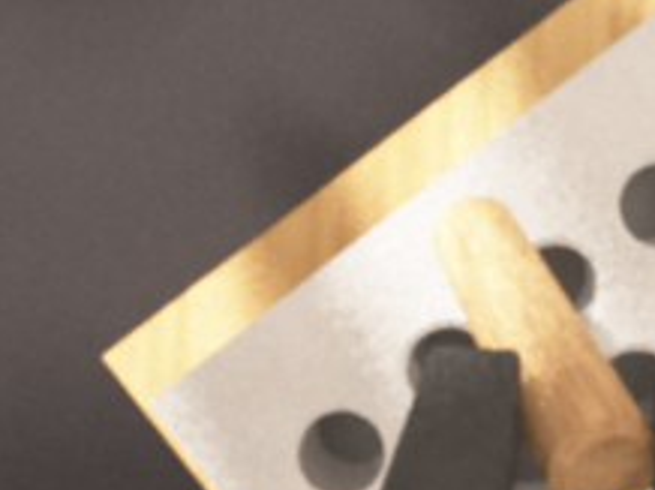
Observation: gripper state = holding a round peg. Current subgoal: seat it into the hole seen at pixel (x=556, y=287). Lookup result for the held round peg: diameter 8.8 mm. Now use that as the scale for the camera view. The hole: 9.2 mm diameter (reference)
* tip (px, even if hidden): (472,231)
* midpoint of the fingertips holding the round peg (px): (587,403)
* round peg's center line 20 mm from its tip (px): (524,324)
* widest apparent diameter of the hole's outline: 87 px
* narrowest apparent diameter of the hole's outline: 85 px
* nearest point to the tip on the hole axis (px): (559,291)
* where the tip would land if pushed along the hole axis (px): (472,229)
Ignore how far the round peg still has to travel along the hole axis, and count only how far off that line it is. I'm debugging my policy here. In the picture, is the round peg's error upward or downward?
Upward
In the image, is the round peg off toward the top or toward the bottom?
Top
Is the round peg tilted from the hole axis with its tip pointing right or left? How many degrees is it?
left, 14 degrees
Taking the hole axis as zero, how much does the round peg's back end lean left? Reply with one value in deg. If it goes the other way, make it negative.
-14
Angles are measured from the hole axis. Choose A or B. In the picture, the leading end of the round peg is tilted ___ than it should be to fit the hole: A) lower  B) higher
B
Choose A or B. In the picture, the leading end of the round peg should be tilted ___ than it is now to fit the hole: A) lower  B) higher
A
